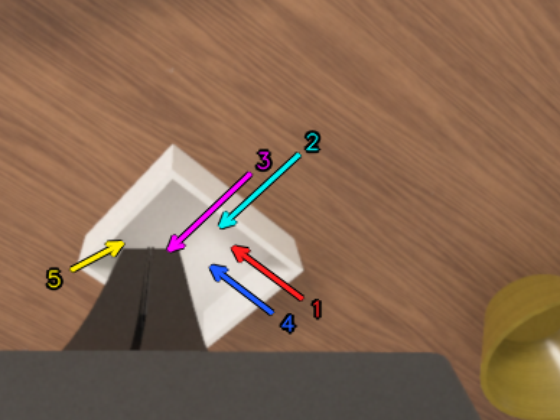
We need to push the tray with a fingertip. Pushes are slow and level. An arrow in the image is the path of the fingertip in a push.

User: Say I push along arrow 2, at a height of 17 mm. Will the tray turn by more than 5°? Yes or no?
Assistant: No
